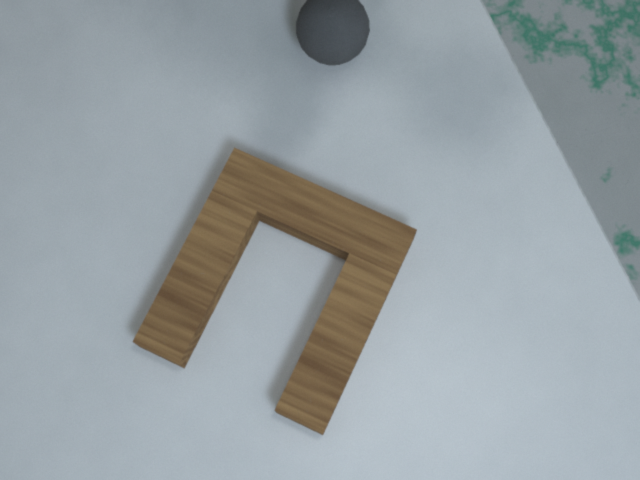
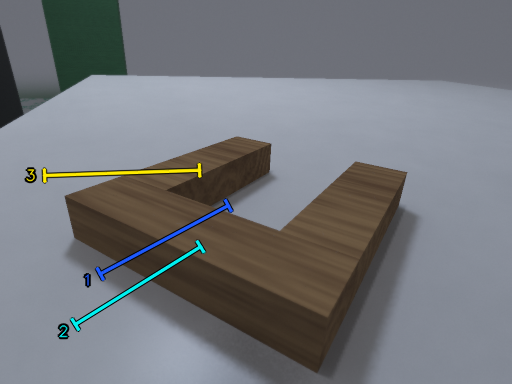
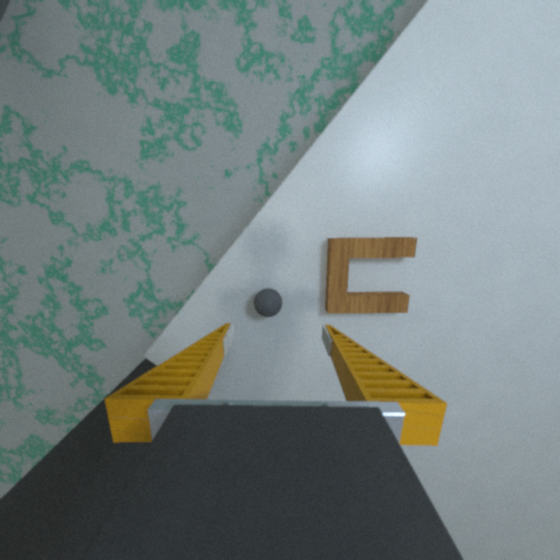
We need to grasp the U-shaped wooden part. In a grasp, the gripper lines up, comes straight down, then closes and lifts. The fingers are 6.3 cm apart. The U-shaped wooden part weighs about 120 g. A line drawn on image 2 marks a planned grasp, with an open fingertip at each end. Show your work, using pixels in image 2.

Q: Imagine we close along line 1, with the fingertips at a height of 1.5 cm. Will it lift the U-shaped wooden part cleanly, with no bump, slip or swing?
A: Open fingertips: (100, 273) and (228, 205)
Way in: clear.
The fingers overlap it by 0.7 cm from their tips.
Width at the pads: 2.9 cm
Once gripped, the pads press on it head-on.
Weight: about 120 g
Center of mass: (249, 208), 4.1 cm horizontally from the middle of where it's gripped
The pads can hold that.
Answer: Yes.
